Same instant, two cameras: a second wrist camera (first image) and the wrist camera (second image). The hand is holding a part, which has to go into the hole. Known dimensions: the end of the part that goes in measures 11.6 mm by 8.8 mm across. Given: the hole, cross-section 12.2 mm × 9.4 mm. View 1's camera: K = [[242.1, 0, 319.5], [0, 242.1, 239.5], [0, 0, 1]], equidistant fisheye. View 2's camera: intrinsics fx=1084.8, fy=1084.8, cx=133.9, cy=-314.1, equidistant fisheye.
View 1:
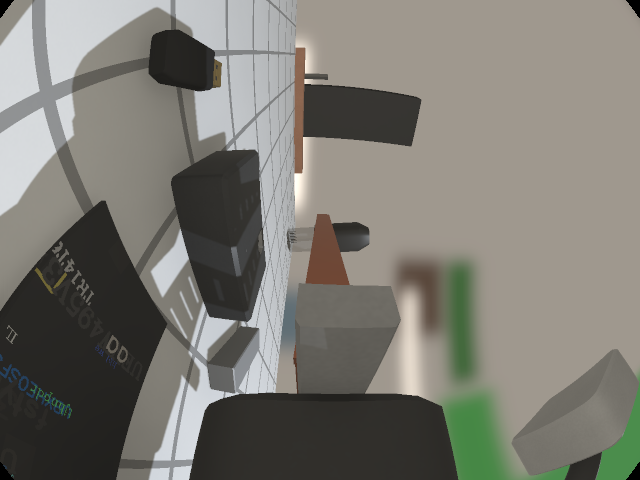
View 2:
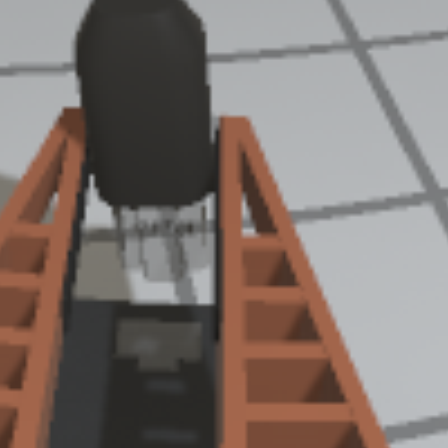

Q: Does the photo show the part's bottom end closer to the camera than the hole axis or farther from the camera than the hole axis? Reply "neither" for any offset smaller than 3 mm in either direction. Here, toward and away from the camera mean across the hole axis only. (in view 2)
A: farther
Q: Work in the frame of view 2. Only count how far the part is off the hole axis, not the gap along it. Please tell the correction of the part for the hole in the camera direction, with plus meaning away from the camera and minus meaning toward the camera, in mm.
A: -3.7 mm
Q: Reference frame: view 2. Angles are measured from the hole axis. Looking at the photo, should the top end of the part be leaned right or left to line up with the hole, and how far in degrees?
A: Right, 7°
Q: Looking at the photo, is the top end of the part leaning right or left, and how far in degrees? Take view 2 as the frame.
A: Left, 7°
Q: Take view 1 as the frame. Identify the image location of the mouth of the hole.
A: [260, 242]
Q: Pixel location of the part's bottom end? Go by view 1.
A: [288, 240]
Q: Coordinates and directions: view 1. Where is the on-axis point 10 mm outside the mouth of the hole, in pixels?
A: [278, 243]
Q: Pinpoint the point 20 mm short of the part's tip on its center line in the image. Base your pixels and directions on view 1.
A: [324, 238]
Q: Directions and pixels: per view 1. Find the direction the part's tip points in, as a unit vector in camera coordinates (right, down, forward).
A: [-1.00, 0.06, 0.04]
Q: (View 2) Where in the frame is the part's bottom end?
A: [165, 255]
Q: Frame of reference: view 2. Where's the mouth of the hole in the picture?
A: [159, 339]
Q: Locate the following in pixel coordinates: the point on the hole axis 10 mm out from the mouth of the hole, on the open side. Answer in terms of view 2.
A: [161, 297]
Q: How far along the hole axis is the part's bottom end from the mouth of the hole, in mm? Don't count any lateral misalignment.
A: 15.1 mm
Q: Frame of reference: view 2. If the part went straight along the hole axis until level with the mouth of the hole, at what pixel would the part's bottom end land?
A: [161, 320]
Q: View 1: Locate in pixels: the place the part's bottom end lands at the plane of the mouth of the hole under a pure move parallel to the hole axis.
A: [262, 239]
